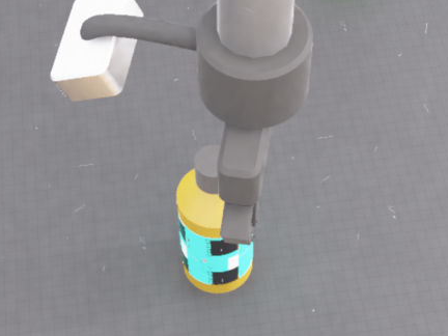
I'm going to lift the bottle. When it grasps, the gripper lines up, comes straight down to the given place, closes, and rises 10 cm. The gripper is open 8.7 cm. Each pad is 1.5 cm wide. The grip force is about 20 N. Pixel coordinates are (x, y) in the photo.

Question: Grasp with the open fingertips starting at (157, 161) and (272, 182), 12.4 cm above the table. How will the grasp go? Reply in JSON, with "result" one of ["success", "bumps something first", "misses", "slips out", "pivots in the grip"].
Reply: {"result": "success"}
